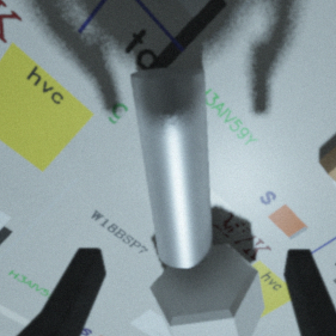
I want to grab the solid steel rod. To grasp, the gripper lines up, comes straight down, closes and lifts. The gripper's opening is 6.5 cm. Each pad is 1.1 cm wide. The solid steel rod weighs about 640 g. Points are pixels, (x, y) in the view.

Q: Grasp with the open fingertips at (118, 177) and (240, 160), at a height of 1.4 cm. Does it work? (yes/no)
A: yes
